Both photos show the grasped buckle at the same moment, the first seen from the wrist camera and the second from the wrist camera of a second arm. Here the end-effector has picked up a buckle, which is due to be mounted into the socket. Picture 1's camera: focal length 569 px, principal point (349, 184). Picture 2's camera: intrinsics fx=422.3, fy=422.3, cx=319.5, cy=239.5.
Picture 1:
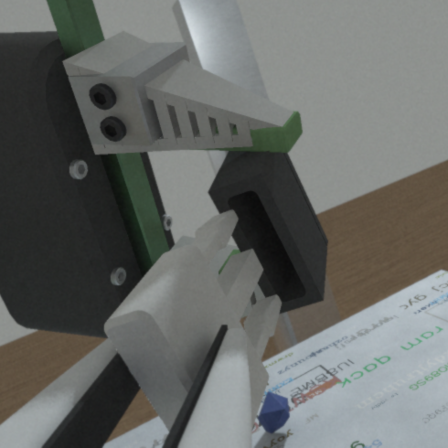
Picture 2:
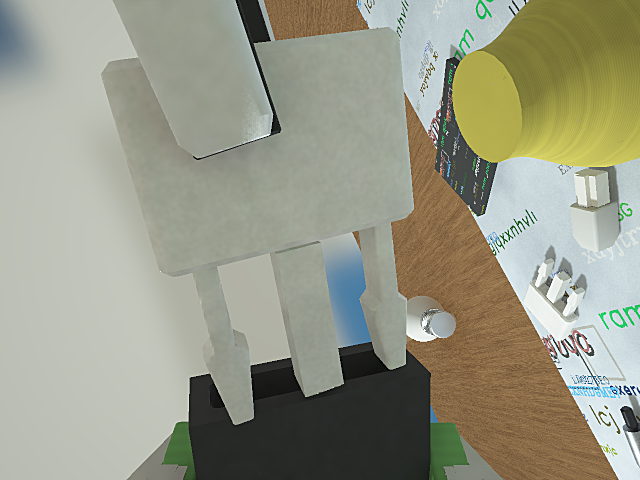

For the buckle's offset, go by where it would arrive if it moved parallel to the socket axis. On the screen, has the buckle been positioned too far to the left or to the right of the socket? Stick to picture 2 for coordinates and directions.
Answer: It has been positioned too far to the right.
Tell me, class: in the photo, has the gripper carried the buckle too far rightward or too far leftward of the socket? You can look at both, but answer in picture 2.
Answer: It has carried it too far rightward.
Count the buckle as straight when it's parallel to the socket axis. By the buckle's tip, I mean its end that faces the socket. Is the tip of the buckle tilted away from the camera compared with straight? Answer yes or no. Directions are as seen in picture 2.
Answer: yes
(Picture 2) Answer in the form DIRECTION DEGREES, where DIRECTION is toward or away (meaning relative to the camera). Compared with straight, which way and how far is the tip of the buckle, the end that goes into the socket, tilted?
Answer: away 4
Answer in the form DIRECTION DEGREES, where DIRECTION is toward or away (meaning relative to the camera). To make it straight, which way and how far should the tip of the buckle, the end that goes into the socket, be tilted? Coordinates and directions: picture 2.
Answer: toward 4
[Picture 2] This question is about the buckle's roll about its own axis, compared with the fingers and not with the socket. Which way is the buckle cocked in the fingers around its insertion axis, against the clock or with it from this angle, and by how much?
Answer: Against the clock, 23°
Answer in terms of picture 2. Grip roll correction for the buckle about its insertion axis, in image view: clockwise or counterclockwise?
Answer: clockwise
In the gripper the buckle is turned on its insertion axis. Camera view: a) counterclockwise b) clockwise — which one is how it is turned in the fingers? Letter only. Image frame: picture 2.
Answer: a
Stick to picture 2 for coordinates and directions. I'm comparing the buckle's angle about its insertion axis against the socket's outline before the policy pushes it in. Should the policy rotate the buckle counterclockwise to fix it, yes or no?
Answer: No.
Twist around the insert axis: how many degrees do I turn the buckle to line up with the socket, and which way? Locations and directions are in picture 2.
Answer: 2°, clockwise
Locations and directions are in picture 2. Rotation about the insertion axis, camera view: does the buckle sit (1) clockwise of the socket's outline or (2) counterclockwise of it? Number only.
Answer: 2
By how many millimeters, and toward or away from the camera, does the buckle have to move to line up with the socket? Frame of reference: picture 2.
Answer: 5.0 mm away from the camera.
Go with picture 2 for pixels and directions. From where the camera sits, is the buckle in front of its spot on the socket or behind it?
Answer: in front
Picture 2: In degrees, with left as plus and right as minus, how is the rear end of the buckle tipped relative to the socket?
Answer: +6°
